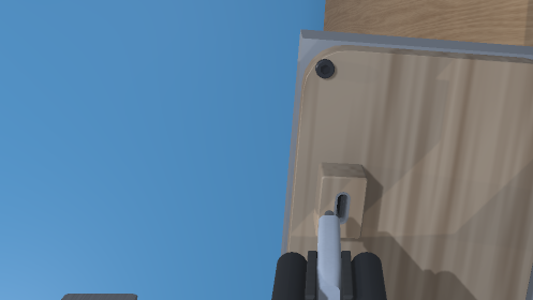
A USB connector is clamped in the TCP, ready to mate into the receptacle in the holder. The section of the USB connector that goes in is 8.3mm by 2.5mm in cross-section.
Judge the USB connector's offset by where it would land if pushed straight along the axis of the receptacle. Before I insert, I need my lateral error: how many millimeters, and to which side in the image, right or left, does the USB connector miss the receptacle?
4 mm, left
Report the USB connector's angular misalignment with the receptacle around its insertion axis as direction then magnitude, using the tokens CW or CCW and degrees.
CCW 5
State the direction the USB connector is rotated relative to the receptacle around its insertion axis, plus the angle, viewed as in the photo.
counterclockwise, 5°
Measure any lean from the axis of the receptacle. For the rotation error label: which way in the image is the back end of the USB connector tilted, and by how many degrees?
Left, 5°
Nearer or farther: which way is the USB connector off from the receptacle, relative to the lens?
Nearer
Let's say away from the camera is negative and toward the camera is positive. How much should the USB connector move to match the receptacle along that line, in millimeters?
-2 mm
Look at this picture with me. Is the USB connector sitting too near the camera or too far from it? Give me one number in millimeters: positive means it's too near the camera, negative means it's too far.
+2 mm
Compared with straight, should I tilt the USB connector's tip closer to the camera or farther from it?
Closer to the camera.
